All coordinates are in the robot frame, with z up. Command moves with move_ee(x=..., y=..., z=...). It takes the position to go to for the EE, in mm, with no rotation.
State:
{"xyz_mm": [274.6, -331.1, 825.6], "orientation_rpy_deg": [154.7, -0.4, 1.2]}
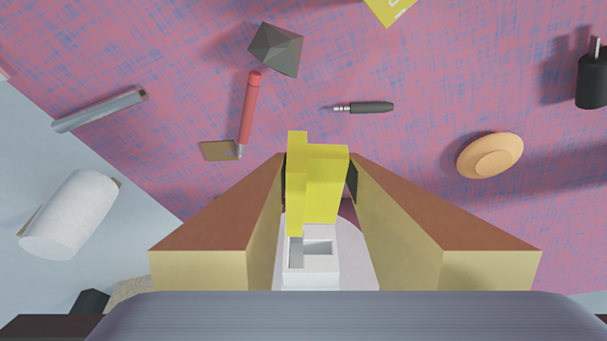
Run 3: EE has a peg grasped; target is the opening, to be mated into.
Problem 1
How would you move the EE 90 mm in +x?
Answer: move_ee(x=364.6, y=-331.1, z=825.6)

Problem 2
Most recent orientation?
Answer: [154.7, -0.4, 1.2]
